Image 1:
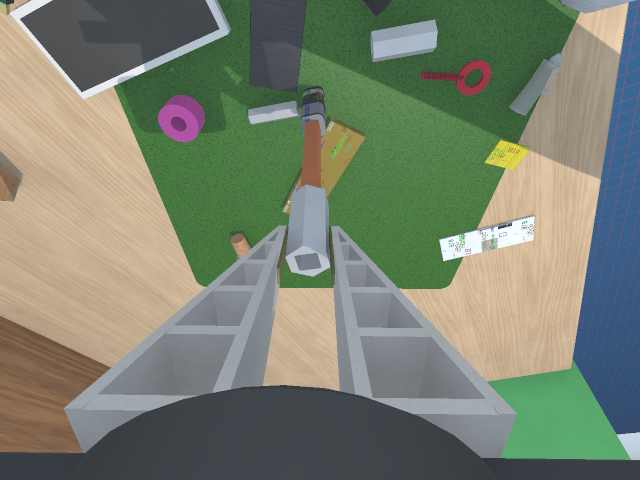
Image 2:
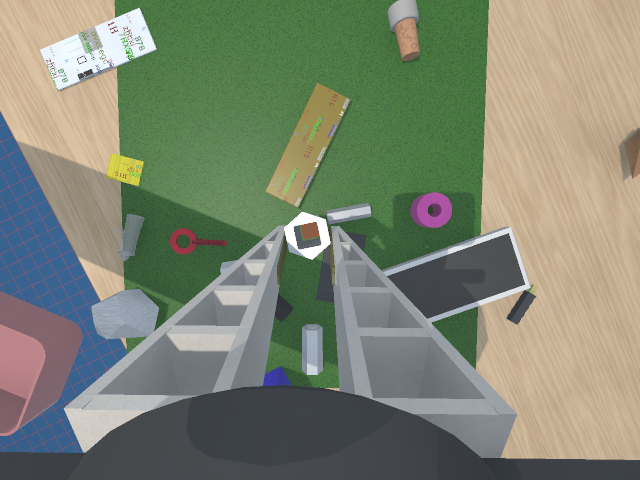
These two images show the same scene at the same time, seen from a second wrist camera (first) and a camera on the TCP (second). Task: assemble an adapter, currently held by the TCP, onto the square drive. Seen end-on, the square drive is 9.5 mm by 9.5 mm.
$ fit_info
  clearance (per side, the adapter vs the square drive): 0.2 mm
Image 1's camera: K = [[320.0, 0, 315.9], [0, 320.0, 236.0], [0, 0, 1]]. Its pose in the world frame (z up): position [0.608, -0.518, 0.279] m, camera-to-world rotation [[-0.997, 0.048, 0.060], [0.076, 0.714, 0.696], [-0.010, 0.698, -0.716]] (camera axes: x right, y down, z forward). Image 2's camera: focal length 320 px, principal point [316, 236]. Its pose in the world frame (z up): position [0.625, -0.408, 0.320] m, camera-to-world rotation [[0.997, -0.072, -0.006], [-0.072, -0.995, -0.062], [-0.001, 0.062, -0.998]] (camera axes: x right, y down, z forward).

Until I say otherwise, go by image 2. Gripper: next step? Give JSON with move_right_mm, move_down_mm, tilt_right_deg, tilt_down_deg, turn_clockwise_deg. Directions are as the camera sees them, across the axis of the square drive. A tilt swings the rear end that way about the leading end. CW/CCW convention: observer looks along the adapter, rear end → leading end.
{"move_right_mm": -0.1, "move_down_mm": 0.1, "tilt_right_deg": 0, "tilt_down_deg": 0, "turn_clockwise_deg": 0}
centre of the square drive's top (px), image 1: [311, 188]
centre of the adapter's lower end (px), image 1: [310, 199]
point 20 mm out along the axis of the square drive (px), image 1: [310, 211]
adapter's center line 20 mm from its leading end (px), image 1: [309, 225]
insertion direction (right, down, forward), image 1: [0.01, -0.70, 0.72]
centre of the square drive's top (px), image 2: [309, 230]
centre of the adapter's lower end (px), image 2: [309, 230]
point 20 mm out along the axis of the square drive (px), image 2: [309, 231]
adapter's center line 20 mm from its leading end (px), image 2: [308, 232]
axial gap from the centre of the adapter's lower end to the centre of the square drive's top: 10.0 mm
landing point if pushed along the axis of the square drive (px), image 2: [310, 229]
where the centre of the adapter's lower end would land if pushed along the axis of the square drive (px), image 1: [310, 188]
